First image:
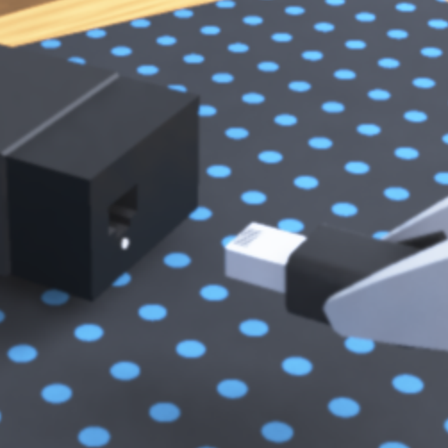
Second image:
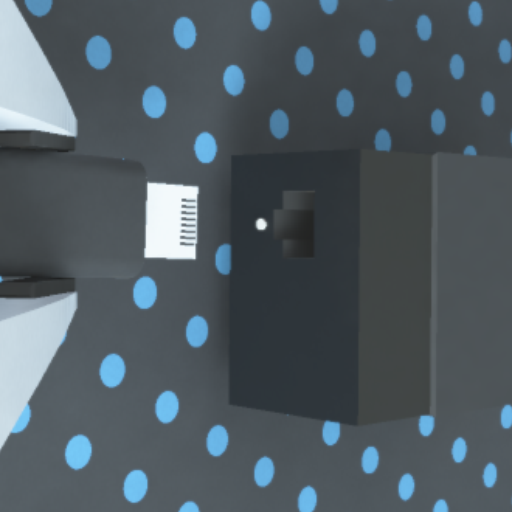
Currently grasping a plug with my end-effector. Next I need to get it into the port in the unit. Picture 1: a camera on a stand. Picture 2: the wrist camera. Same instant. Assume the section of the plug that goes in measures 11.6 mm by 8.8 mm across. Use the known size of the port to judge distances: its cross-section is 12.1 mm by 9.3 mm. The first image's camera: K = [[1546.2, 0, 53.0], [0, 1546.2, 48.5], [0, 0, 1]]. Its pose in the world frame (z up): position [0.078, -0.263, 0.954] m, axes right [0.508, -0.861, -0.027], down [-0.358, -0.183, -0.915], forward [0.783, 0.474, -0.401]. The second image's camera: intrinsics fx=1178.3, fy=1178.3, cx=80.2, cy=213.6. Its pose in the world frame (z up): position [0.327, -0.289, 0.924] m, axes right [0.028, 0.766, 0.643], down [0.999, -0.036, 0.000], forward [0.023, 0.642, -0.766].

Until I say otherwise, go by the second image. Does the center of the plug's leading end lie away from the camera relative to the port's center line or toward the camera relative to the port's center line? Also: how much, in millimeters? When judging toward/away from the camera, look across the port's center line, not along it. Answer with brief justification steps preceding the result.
The second image: tip at (182, 222), port at (298, 224)
The first image: tip at (238, 249), port at (123, 209)
Let g be the gap along the axis, d the offset away from the second image's camera, and s the offset downward in the second image
s ≈ 0.0 mm
In the second image it looks 18.7 mm out along the axis: 0.64 g + 0.77 d = 18.7
In the first image it looks 1.1 mm across the axis (down is positive): 0.83 d - 0.55 s = 1.1
Solving: g = 27.6 mm, d = 1.3 mm
Final answer: 1.3 mm away

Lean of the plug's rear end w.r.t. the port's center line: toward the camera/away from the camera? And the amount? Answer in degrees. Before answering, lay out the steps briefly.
If it were straight, the plug would be seen about 45° from end-on
It's seen about 43° from end-on
Its rear end leans 45 - 43 = 2° toward the camera, so its tip points away from the camera
Final answer: 2 degrees toward
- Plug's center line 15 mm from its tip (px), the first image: (304, 267)
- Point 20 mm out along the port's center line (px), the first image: (205, 233)
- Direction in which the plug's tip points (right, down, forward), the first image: [-0.82, -0.18, 0.55]
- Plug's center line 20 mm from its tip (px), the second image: (93, 217)
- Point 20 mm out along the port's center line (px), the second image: (221, 223)
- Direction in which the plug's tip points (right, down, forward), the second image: [0.74, 0.05, 0.67]
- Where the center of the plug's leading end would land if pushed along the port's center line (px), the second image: (292, 224)
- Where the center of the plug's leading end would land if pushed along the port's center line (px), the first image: (123, 214)
